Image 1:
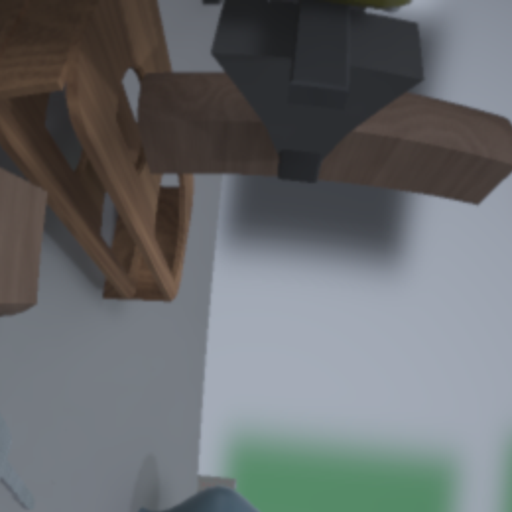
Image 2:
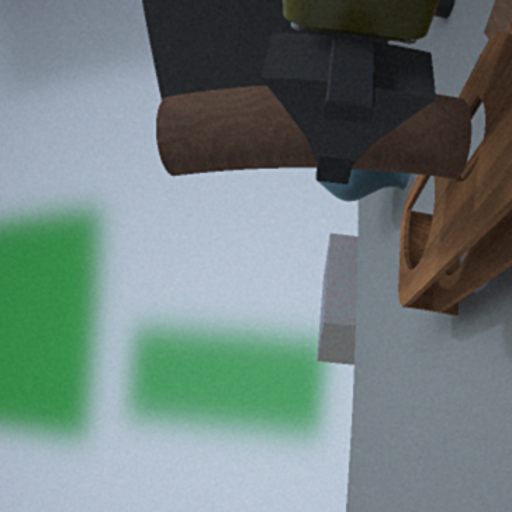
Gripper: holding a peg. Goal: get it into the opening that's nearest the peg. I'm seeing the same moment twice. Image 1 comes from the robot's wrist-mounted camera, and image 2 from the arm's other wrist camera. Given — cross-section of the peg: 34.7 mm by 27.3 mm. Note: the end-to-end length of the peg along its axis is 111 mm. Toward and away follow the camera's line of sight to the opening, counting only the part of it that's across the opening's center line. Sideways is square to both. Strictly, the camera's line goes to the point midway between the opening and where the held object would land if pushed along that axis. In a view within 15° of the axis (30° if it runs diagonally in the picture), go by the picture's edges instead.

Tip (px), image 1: x=147, y=125
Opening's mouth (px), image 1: x=135, y=122
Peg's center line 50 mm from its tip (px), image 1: x=312, y=130
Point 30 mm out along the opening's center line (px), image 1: x=234, y=123
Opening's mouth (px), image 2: x=466, y=137
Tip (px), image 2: x=456, y=138
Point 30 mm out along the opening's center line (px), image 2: x=391, y=121
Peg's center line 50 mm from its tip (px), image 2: x=328, y=126
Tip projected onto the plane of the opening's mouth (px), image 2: x=464, y=140
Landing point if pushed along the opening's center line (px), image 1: x=137, y=125
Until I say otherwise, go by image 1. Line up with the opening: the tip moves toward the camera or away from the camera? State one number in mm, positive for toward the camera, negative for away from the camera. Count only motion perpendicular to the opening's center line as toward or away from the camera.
1
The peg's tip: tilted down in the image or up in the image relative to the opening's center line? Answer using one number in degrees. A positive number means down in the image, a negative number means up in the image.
1
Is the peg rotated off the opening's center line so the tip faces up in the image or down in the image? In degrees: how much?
Down, 1°
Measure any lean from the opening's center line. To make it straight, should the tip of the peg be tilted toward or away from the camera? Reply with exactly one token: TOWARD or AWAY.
AWAY
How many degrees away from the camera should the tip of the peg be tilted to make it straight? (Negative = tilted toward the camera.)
5°
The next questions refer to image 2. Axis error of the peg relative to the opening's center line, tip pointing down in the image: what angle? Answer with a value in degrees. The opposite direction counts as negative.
-5
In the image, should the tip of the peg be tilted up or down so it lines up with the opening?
down
